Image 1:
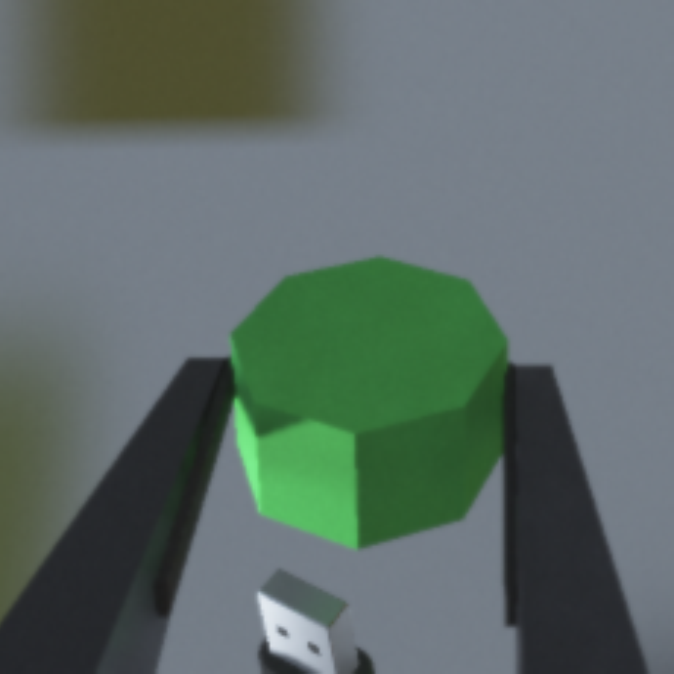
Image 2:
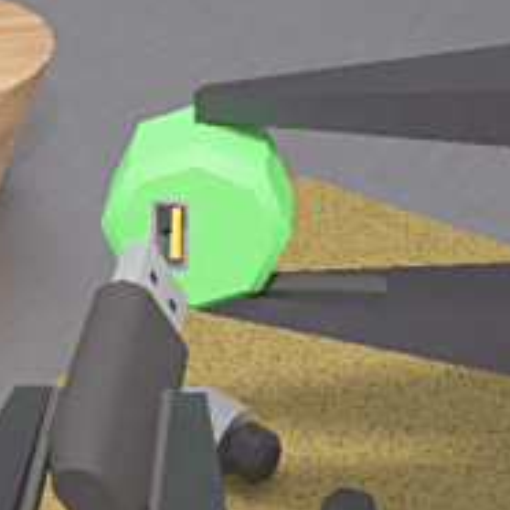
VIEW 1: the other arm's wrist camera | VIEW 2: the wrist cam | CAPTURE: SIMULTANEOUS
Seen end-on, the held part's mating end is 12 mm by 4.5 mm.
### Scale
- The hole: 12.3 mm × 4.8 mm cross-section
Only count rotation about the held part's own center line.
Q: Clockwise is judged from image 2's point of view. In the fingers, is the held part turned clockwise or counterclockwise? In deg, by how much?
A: Counterclockwise, 30.8°
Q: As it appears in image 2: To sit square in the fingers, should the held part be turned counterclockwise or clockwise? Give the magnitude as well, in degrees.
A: Clockwise, 30.8°
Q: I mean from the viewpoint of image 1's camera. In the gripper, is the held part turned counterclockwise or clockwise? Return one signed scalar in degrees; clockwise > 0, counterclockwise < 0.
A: 30.8
